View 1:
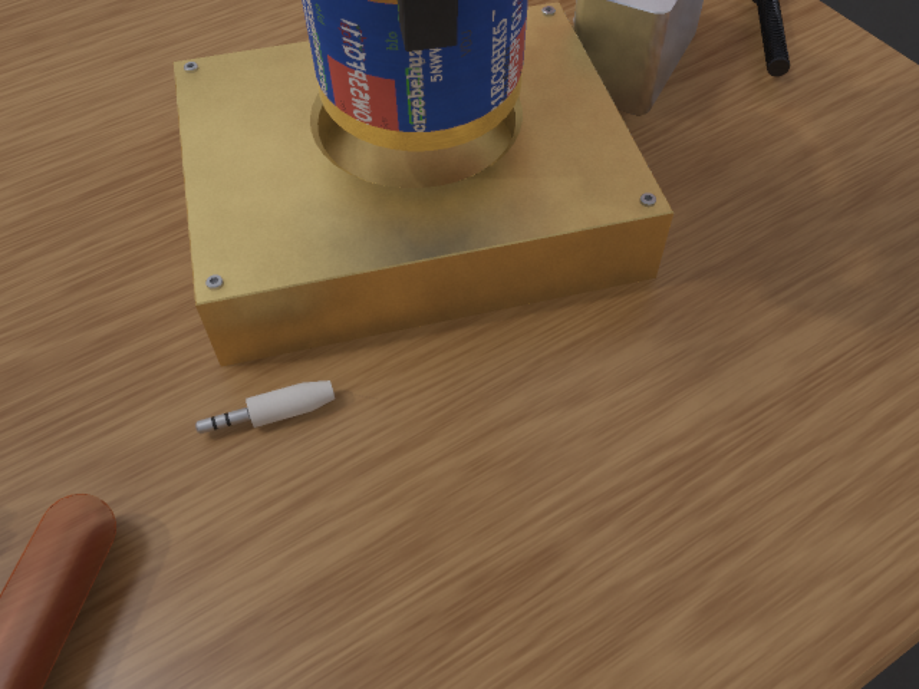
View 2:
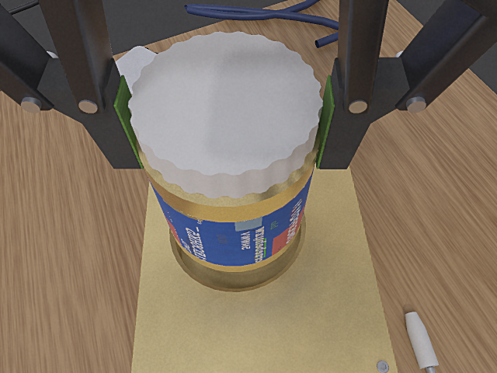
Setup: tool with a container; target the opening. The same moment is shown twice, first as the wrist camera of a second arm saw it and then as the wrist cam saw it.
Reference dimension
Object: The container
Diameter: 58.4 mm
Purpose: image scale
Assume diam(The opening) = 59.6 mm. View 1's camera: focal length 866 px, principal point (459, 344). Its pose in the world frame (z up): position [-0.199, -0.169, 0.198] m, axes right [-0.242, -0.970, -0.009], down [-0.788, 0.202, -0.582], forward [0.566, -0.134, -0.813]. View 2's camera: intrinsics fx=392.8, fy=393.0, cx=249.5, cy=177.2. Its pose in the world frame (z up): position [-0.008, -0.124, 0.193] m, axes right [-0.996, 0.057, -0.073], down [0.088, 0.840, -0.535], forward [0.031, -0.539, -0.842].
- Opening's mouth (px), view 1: (416, 112)
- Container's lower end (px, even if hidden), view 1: (420, 82)
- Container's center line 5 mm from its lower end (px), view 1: (419, 68)
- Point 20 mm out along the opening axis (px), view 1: (413, 56)
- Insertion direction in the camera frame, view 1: [0.01, 0.58, 0.81]
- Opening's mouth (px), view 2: (237, 223)
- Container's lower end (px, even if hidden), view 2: (235, 209)
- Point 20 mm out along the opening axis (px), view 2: (232, 203)
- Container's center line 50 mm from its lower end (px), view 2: (229, 140)
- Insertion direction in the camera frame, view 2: [0.07, 0.53, 0.84]
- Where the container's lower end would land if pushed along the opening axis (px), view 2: (238, 220)
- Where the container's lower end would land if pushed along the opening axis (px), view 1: (422, 113)
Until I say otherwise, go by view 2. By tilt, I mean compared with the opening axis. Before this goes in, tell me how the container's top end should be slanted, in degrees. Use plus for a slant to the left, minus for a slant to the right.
+3.5°
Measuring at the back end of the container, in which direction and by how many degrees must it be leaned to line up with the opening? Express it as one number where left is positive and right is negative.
+3.5°
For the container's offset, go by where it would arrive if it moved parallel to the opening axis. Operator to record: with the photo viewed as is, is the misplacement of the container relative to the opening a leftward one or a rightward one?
Rightward
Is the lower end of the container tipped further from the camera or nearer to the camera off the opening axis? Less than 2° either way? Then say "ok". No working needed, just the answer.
ok
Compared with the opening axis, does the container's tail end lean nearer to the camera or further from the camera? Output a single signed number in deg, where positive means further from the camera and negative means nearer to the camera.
-1.3
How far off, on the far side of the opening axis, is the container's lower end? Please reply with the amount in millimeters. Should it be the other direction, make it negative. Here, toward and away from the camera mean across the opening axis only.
1
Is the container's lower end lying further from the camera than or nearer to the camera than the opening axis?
Further
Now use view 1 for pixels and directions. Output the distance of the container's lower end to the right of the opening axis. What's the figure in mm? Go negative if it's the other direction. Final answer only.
2
